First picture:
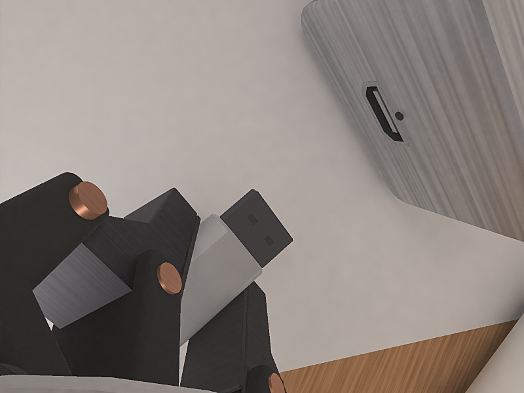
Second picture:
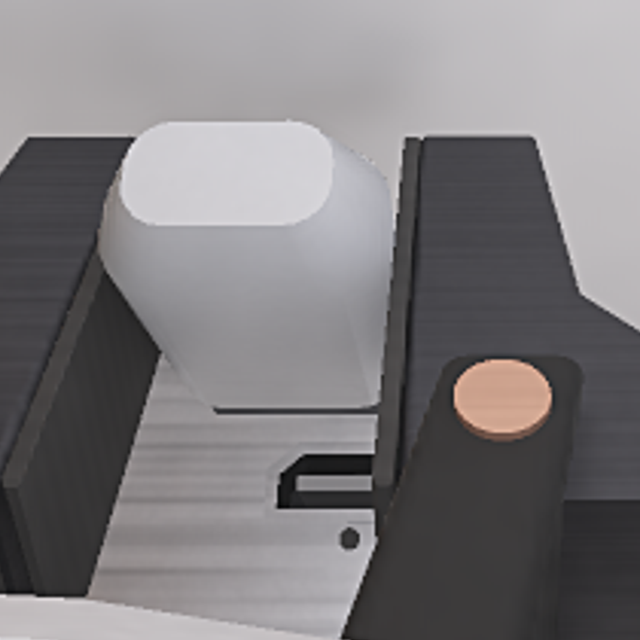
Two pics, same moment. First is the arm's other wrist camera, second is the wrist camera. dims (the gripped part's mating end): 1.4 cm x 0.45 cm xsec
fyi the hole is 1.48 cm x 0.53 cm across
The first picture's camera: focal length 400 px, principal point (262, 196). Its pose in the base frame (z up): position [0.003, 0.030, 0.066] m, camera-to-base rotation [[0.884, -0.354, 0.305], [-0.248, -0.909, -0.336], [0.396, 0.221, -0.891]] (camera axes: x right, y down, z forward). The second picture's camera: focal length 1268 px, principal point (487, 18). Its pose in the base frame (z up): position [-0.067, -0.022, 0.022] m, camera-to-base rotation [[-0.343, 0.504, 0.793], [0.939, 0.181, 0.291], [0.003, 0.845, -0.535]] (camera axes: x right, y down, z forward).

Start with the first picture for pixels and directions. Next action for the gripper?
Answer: It's lined up and straight, so slide it straight in.
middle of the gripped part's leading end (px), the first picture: (272, 213)
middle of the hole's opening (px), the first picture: (382, 114)
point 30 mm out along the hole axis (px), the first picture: (283, 201)
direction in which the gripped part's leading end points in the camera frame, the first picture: [0.75, -0.64, 0.17]
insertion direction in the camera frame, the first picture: [0.75, -0.64, 0.17]
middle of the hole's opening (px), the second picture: (352, 481)
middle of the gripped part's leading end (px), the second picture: (311, 385)
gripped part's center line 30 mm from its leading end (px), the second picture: (250, 229)
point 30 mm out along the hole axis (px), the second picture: (318, 395)
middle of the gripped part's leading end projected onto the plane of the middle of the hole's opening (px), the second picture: (351, 484)
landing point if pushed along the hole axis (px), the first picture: (383, 115)
